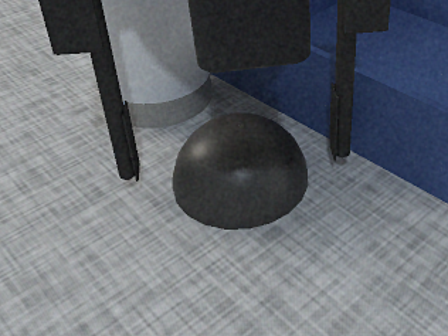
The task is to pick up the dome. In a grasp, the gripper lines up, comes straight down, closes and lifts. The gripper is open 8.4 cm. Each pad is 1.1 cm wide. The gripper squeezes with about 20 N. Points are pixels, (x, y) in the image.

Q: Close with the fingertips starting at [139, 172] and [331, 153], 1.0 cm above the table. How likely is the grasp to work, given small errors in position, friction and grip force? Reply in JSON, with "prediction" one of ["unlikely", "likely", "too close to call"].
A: {"prediction": "too close to call"}
